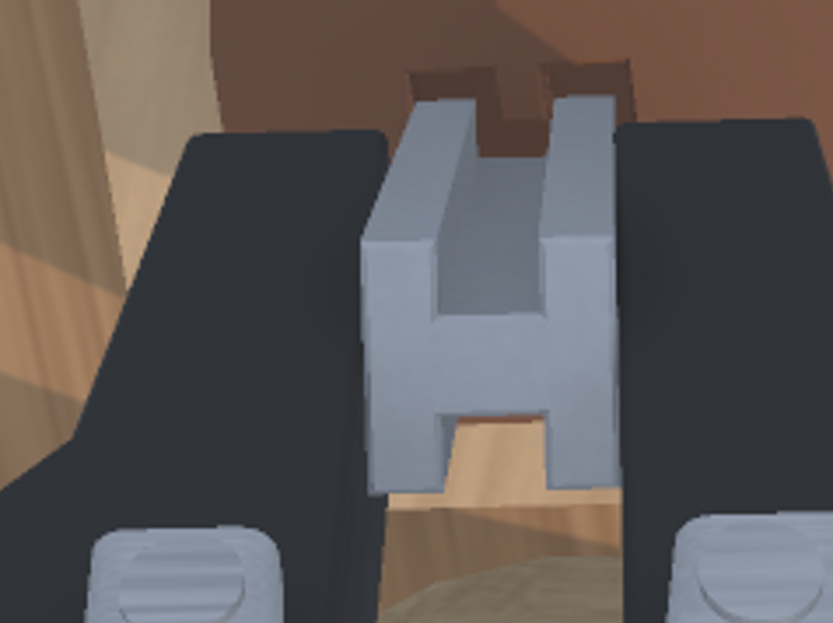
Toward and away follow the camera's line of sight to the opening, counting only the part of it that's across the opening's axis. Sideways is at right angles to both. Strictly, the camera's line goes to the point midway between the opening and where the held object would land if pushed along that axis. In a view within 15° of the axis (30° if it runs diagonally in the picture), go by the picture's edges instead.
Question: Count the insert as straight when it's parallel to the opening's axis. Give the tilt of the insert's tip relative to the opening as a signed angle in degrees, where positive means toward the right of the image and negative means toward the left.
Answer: -3.6°
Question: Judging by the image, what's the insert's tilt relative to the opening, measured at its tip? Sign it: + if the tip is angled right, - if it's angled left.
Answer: -3.6°
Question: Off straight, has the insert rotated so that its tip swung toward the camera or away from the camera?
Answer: Away from the camera
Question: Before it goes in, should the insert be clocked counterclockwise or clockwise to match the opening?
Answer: counterclockwise
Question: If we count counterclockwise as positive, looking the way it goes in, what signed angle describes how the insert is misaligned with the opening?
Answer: -4.5°
